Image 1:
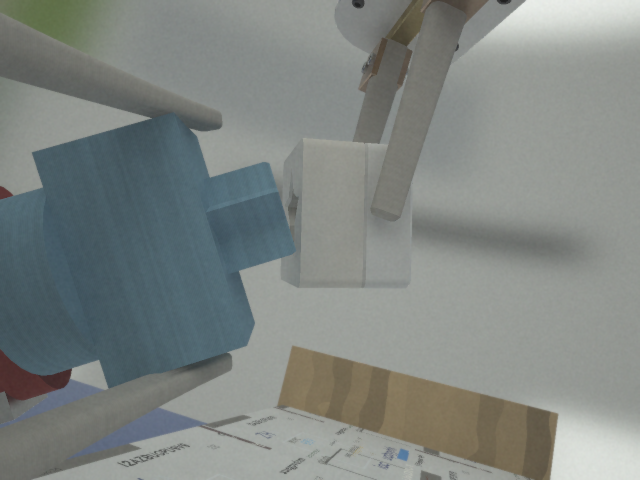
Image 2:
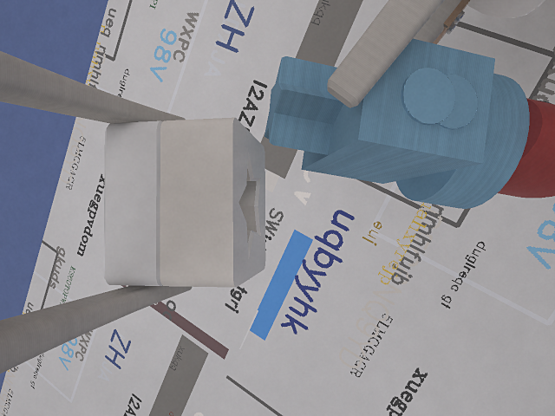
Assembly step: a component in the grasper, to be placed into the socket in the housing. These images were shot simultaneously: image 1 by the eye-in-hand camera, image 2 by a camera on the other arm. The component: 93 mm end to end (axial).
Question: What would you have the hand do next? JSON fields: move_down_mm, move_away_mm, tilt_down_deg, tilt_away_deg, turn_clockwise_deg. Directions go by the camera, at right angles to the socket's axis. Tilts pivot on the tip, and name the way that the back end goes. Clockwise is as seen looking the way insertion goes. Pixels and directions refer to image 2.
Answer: {"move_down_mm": 29.4, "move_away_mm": -5.9, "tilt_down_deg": -12, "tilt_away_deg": -17, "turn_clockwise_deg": -1}
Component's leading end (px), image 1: (284, 211)
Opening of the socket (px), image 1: (290, 216)
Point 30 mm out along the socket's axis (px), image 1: (195, 213)
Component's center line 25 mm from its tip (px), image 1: (190, 239)
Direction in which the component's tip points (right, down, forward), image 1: [0.95, -0.29, 0.06]
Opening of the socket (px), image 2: (252, 205)
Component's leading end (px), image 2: (273, 103)
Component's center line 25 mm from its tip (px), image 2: (352, 119)
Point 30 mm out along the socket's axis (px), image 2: (356, 203)
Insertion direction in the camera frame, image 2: [-0.99, 0.01, 0.15]
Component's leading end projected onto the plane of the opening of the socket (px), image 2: (252, 104)
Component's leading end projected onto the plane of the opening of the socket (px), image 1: (307, 212)
